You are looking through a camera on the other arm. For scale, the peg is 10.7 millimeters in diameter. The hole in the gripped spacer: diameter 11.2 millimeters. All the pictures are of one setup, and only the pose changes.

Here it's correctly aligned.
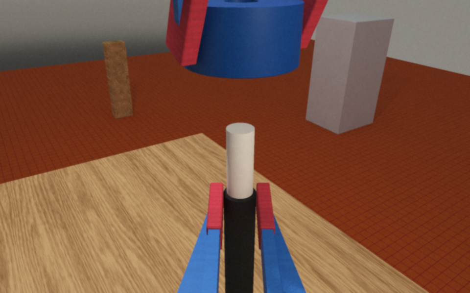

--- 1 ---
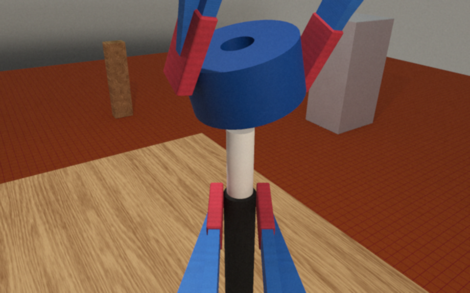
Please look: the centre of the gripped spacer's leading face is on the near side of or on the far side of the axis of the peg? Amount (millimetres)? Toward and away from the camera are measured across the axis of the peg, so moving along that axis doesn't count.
3 mm to the near side
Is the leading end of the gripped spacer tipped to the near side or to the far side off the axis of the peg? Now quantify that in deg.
10 degrees to the far side
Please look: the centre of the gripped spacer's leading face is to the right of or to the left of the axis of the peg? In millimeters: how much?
3 mm right
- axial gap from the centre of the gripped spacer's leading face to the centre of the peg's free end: 13 mm

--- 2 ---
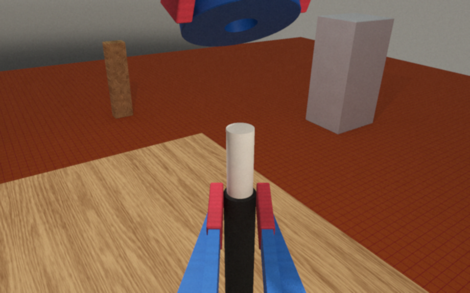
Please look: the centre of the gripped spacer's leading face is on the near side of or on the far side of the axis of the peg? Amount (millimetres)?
0 mm
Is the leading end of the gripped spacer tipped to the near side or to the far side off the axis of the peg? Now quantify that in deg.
28 degrees to the near side
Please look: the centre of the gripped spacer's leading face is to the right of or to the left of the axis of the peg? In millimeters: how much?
0 mm
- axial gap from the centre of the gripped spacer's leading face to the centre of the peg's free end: 37 mm

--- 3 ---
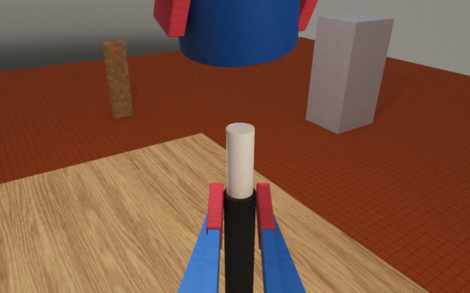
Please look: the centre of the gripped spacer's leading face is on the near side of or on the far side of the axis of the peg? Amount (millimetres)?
1 mm to the far side
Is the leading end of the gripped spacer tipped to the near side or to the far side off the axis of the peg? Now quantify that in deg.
12 degrees to the far side
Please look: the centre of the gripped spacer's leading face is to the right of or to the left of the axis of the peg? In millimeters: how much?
1 mm left
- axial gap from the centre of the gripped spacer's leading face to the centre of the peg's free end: 32 mm

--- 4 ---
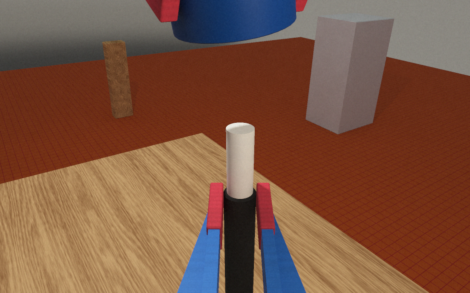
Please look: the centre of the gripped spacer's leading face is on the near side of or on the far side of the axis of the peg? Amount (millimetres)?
2 mm to the near side
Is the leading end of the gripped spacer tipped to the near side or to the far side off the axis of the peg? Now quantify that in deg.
6 degrees to the far side
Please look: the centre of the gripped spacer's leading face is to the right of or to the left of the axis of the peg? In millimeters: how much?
2 mm left
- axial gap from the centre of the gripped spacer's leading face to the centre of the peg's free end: 38 mm

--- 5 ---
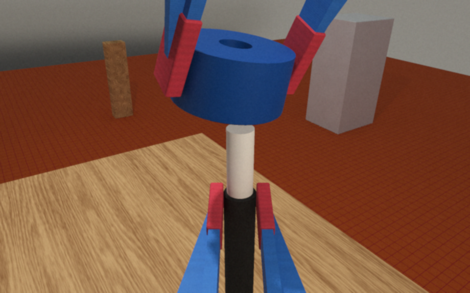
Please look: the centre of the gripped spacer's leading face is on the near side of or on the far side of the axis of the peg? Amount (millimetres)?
3 mm to the near side
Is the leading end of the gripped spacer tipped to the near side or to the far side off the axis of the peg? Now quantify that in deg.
2 degrees to the far side
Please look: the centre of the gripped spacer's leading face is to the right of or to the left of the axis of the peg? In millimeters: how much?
5 mm left
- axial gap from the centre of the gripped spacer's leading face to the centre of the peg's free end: 12 mm

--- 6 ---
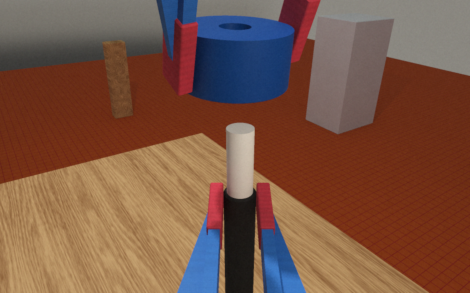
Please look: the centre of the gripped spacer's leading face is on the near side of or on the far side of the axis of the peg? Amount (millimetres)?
4 mm to the far side
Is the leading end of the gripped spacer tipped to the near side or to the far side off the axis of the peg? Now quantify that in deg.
3 degrees to the far side
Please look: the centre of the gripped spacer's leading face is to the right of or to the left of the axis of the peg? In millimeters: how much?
3 mm left
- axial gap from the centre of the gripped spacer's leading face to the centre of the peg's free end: 16 mm
